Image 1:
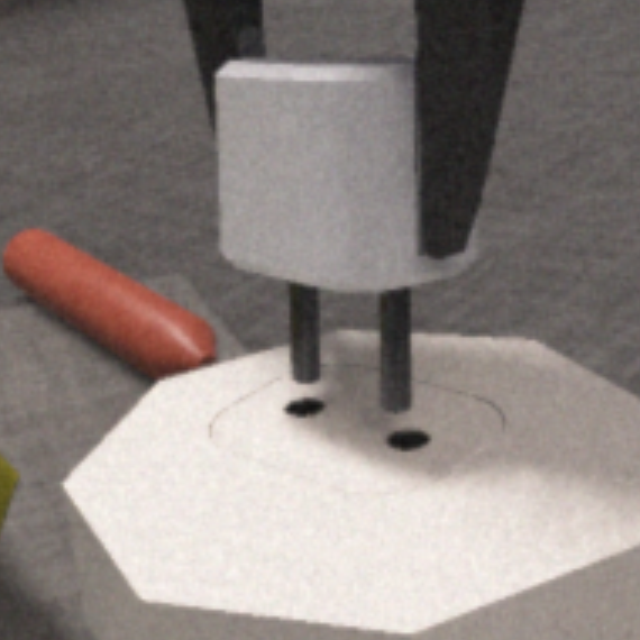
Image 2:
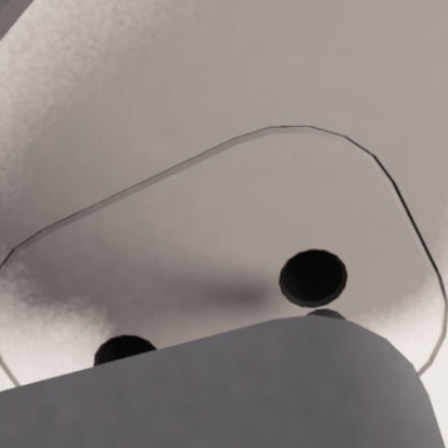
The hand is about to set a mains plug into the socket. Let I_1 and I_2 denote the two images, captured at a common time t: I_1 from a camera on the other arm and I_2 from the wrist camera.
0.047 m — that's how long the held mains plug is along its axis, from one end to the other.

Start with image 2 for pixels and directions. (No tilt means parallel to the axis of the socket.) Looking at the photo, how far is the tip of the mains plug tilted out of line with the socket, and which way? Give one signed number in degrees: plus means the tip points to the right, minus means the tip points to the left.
6°
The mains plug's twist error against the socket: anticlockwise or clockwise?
The twist error is clockwise.
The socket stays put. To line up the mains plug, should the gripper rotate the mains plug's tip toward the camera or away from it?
Rotate the tip 8° toward the camera.
